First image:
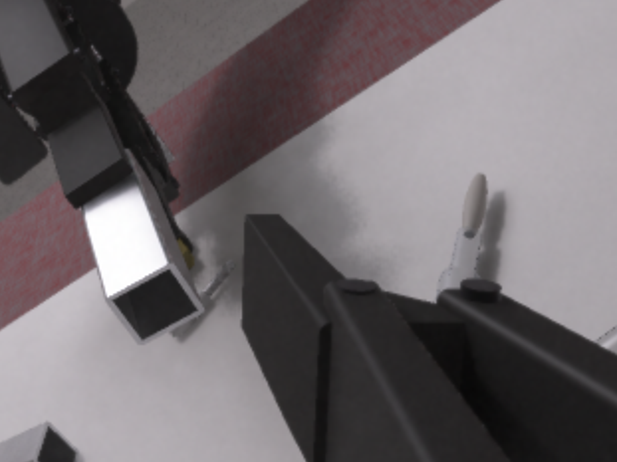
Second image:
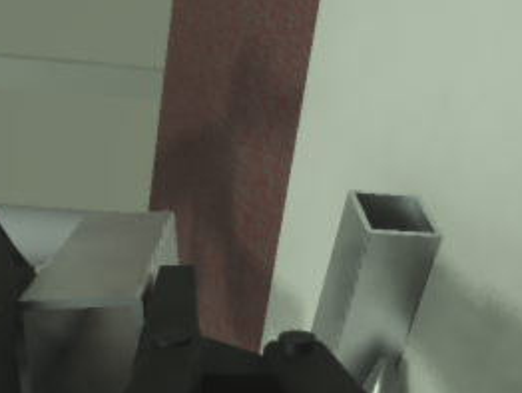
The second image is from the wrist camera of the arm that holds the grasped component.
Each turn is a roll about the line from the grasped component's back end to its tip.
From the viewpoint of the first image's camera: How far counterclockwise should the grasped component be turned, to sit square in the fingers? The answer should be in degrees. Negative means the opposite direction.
4

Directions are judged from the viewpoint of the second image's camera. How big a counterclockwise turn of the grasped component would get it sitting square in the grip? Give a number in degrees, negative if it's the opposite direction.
-4

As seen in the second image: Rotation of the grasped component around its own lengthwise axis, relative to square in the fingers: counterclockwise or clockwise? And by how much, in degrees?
4° counterclockwise

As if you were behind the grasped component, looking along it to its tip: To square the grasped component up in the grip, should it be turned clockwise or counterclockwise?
clockwise
